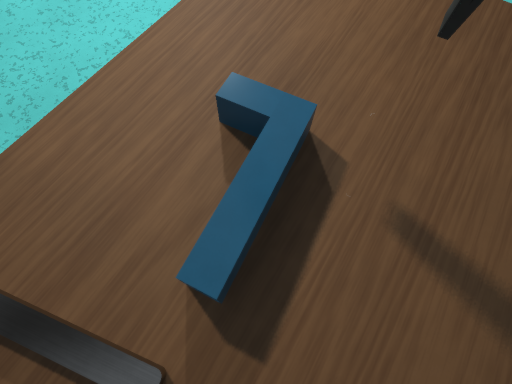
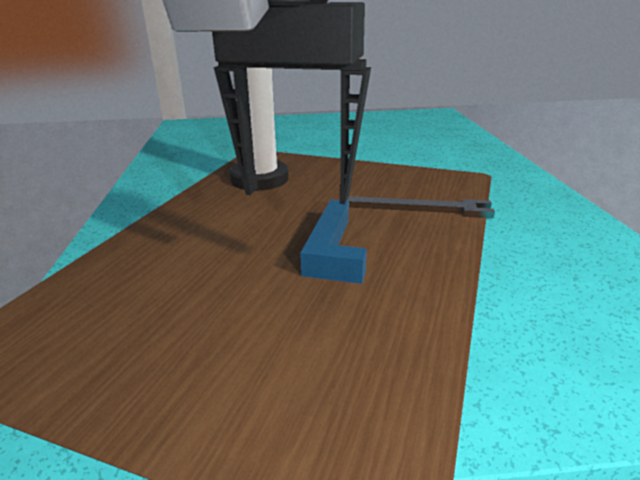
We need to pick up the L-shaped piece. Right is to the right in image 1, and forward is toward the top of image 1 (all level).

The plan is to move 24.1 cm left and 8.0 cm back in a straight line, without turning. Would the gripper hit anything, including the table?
No.
